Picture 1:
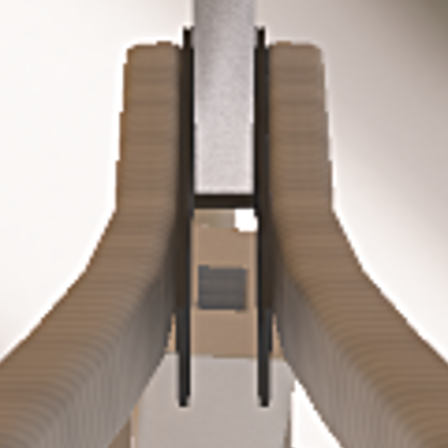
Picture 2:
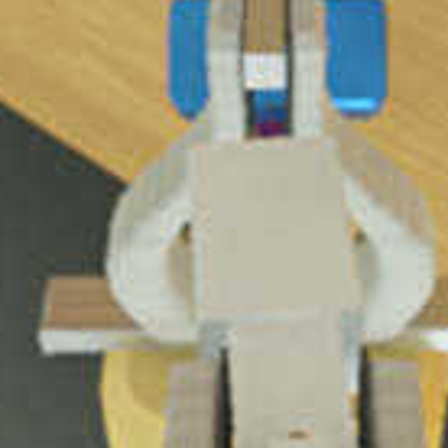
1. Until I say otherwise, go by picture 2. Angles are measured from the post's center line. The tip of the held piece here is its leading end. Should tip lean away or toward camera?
away
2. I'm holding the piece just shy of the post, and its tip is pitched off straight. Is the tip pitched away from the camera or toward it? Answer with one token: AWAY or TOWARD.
TOWARD
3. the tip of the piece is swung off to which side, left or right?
left
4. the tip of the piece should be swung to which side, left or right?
right
